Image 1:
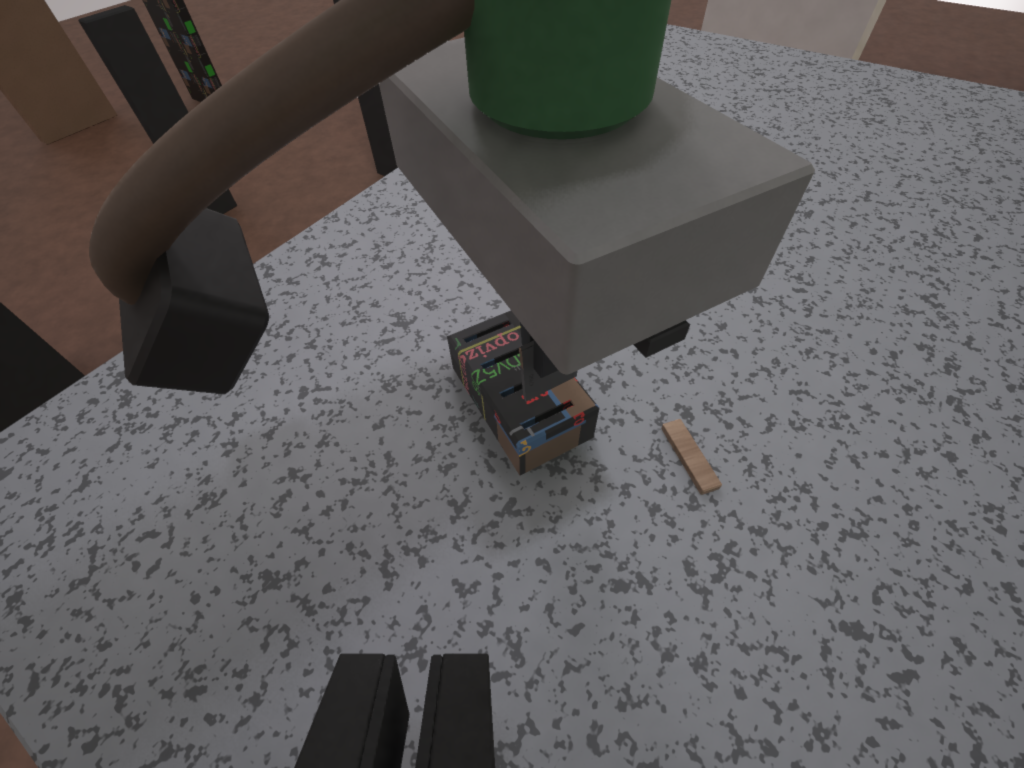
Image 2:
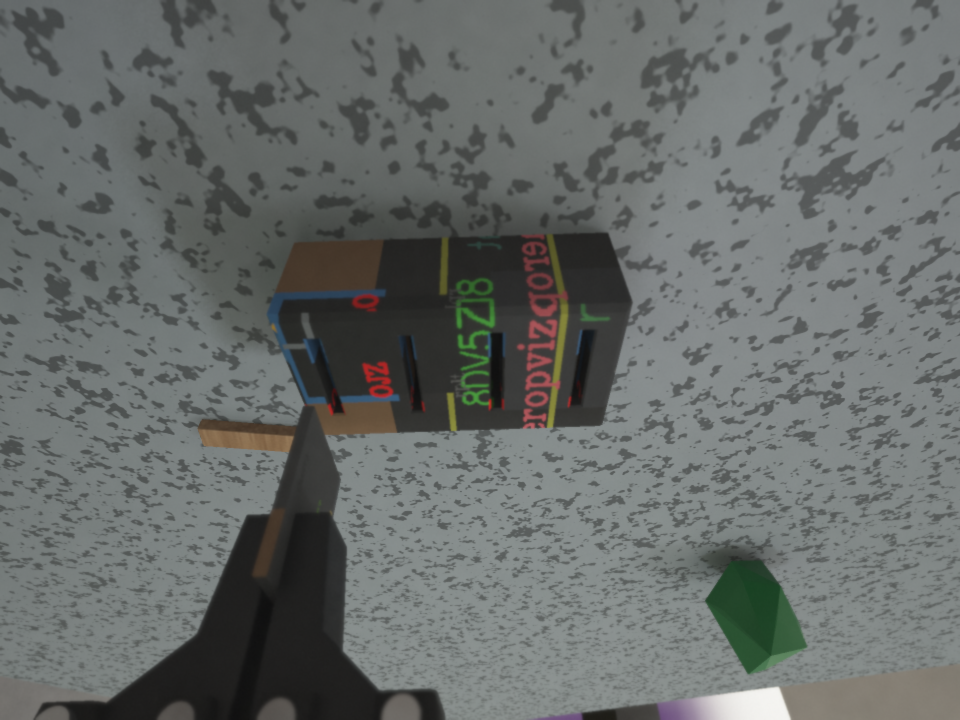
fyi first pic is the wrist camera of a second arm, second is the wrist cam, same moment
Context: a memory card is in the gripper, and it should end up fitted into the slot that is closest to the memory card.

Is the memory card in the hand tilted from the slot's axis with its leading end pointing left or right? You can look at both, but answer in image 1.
right
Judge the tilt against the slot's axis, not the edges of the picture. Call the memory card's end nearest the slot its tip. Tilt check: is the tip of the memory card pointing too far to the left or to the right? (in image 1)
right
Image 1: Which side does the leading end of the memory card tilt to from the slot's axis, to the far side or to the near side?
far side
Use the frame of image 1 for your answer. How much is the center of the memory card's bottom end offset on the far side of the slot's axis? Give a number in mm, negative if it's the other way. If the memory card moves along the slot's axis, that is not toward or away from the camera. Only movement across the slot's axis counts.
2.6
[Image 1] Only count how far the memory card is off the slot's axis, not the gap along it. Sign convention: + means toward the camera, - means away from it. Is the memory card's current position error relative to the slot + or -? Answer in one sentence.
The error is -.
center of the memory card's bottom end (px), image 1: [550, 387]
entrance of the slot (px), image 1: [547, 414]
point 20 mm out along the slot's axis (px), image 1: [549, 385]
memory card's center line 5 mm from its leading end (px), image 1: [550, 380]
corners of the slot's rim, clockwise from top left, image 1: [521, 424], [570, 400], [573, 404], [524, 428]
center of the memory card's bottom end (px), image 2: [323, 444]
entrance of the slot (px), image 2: [326, 380]
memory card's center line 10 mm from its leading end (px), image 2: [313, 488]
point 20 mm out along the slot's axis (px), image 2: [307, 458]
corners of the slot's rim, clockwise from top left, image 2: [305, 340], [318, 339], [344, 414], [332, 414]
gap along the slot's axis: 15.7 mm
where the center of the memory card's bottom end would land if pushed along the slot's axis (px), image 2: [336, 385]
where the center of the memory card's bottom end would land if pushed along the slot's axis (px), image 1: [549, 409]
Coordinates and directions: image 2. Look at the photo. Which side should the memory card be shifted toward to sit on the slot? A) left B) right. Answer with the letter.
A
